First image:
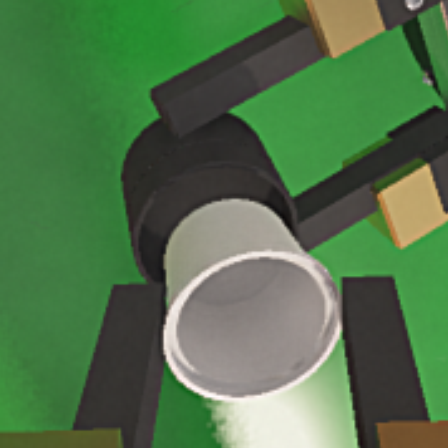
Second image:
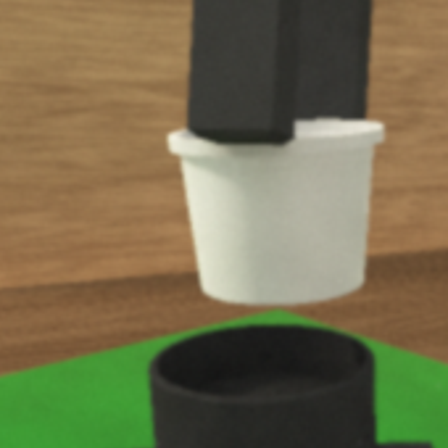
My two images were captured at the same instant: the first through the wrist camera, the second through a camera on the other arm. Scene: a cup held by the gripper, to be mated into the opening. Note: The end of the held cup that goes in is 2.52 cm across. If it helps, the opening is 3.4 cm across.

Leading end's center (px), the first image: [227, 254]
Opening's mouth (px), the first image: [217, 237]
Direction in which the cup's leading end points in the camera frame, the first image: [-0.22, -0.41, 0.88]
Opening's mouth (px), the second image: [261, 356]
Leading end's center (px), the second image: [282, 281]
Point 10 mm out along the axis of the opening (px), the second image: [258, 297]
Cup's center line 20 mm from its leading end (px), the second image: [276, 154]
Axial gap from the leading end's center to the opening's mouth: 13 mm
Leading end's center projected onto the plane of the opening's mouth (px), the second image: [285, 358]
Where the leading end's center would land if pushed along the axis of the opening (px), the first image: [216, 221]

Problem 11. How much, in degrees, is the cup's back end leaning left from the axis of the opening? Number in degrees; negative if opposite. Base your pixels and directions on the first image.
0

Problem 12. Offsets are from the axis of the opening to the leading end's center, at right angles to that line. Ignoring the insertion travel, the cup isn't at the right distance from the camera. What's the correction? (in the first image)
Move it farther from the camera.

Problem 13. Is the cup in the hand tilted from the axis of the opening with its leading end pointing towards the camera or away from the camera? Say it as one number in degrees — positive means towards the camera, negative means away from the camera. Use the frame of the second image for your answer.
0
